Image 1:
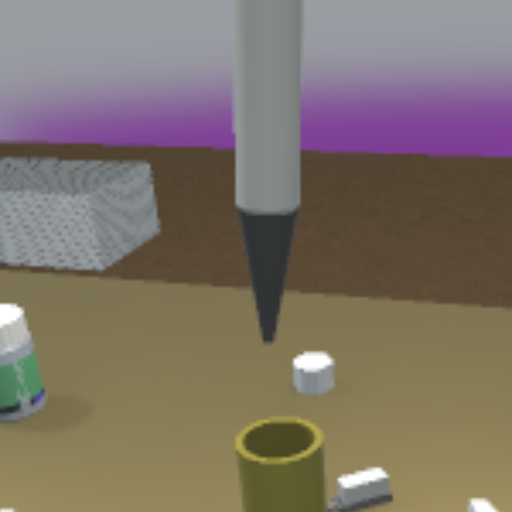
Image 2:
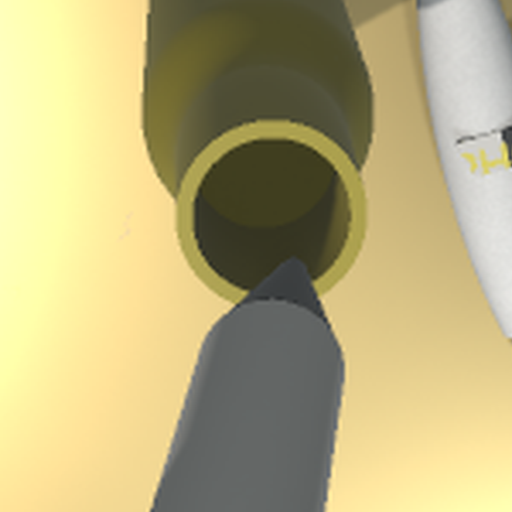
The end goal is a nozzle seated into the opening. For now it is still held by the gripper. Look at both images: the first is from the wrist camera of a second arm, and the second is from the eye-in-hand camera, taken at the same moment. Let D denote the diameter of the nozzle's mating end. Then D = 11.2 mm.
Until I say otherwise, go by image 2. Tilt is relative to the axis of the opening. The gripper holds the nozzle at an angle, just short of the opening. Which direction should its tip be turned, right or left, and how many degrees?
Left, 6 degrees
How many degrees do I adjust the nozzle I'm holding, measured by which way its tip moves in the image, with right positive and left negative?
-6°
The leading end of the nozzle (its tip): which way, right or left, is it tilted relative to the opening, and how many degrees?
Right, 6°
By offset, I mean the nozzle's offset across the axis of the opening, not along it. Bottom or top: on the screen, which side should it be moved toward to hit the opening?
bottom
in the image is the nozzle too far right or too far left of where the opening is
too far right
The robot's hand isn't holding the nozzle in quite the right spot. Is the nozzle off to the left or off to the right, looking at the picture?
It's off to the right.
